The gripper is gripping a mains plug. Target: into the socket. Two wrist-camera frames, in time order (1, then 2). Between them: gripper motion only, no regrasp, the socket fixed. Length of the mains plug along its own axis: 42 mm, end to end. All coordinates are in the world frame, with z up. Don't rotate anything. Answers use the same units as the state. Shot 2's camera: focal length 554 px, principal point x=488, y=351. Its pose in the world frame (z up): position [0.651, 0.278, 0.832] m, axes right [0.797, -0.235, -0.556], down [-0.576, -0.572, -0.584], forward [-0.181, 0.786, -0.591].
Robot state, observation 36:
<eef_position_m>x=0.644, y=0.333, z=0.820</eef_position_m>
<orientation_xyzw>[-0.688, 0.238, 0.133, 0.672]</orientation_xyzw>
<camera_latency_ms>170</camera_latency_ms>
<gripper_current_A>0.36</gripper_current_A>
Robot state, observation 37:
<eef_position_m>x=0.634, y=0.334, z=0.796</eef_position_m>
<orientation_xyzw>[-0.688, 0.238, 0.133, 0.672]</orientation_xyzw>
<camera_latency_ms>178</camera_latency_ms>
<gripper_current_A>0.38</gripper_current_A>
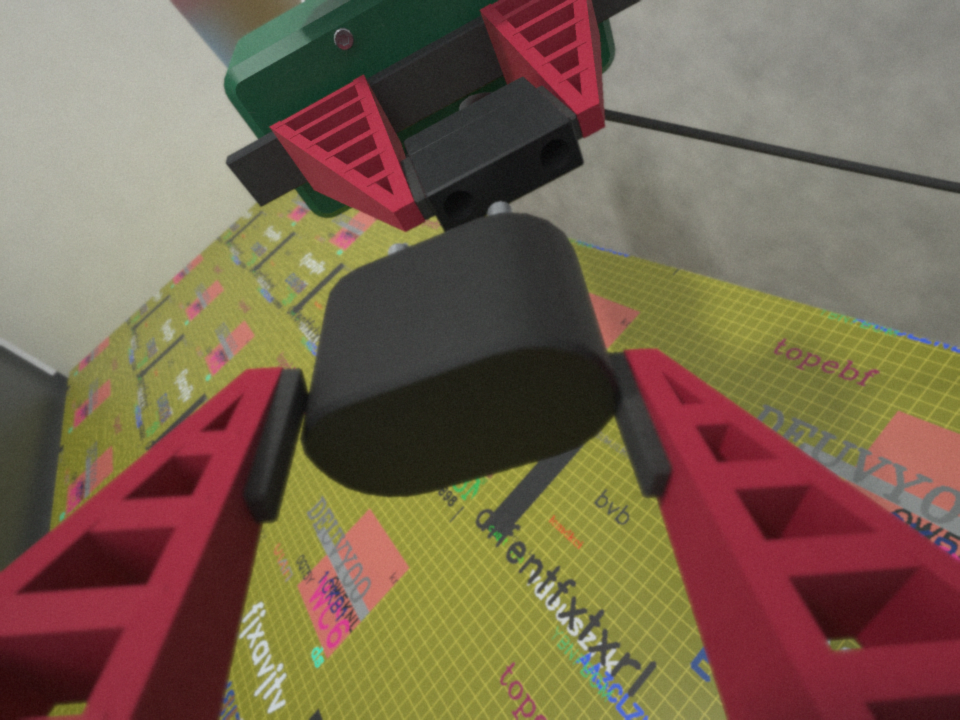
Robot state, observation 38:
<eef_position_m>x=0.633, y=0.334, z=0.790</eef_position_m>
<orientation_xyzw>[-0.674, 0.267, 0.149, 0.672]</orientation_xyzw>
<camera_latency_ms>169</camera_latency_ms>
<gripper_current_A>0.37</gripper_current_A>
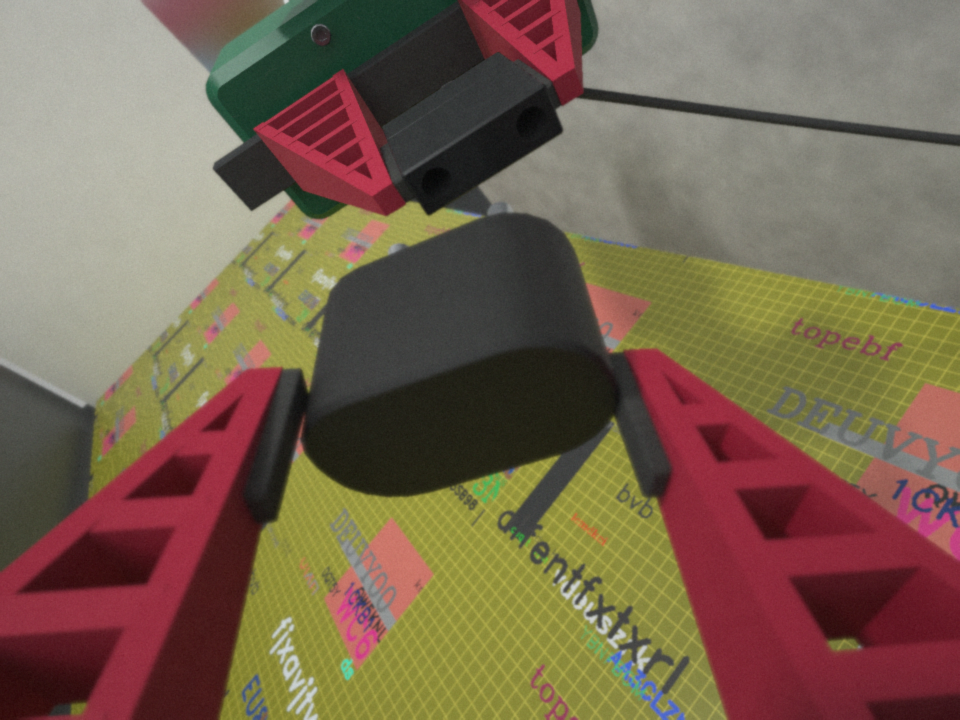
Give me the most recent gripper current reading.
0.37 A
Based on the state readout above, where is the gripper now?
x=0.633, y=0.334, z=0.790
